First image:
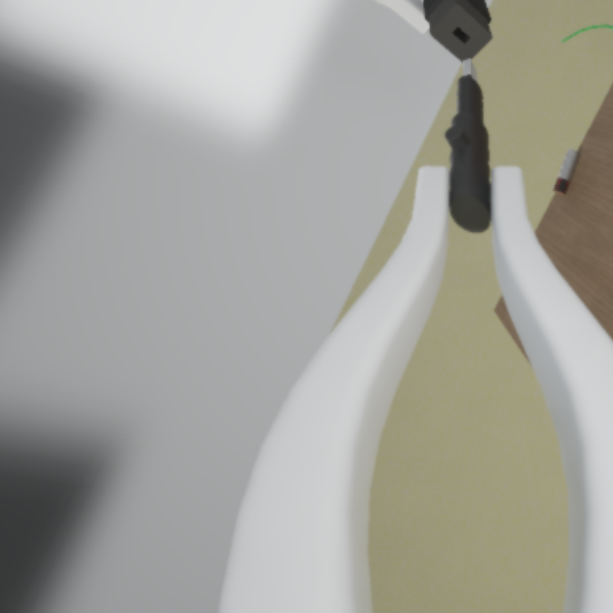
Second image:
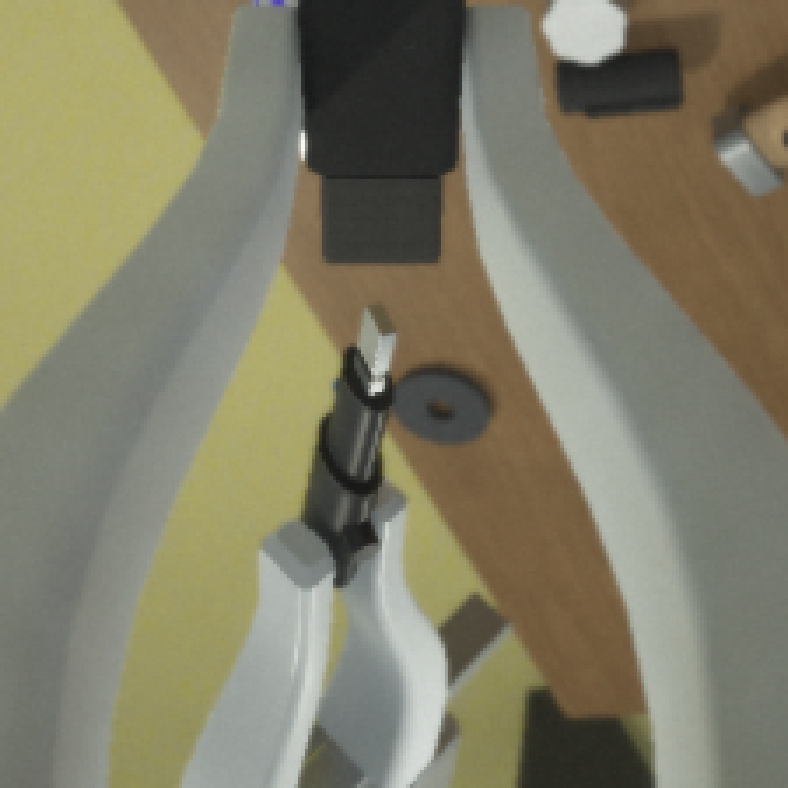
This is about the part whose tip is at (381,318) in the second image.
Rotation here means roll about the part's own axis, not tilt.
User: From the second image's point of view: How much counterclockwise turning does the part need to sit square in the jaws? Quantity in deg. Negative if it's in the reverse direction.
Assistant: 22
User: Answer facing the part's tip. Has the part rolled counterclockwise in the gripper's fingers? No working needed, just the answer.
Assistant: No
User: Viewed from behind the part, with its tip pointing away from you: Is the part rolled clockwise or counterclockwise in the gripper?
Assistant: Counterclockwise
